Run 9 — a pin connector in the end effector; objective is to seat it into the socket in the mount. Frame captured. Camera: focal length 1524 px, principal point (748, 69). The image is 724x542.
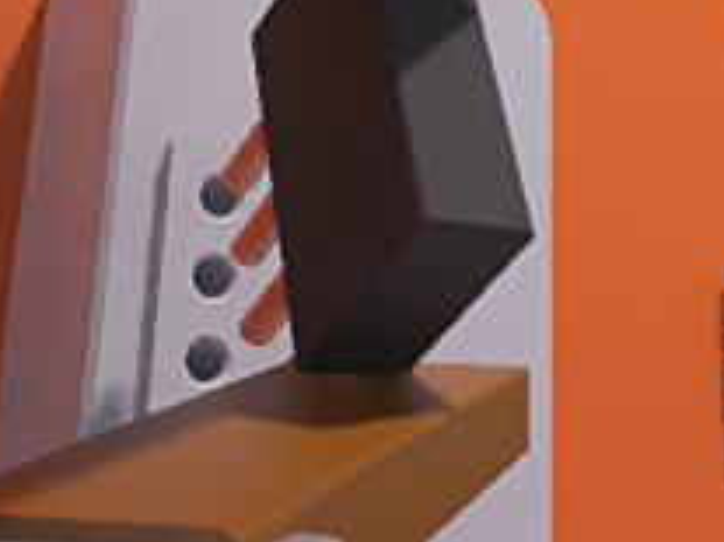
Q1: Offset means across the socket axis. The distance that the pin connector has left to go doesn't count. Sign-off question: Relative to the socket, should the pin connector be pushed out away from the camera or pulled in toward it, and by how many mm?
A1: Out away from the camera, 2.7 mm
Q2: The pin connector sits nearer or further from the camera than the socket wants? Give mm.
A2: Nearer, 2.7 mm.
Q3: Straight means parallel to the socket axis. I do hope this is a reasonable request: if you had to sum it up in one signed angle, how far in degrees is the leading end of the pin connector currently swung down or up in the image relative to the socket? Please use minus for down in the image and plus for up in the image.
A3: -21°
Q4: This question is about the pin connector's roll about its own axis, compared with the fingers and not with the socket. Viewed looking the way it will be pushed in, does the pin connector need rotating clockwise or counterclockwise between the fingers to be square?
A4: counterclockwise
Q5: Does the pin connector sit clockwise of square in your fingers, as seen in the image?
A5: Yes
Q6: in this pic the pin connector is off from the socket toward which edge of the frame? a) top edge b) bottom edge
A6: a
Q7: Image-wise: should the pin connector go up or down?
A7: Down
